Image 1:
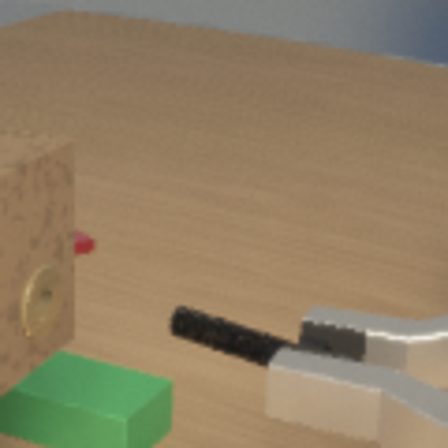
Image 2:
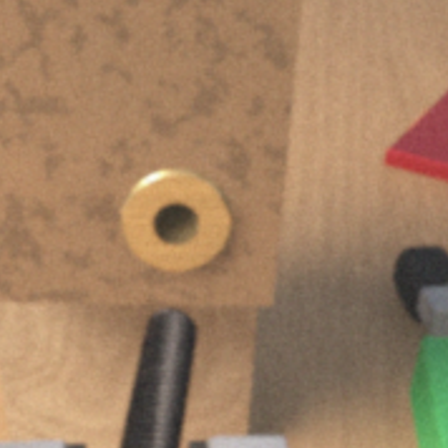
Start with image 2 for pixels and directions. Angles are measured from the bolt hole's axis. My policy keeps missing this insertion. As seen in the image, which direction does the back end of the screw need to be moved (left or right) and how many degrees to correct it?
Right, 6 degrees
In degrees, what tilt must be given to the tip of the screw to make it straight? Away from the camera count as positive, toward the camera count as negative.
+3°
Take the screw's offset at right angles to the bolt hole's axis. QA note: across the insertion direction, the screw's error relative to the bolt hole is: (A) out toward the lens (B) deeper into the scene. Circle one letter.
A
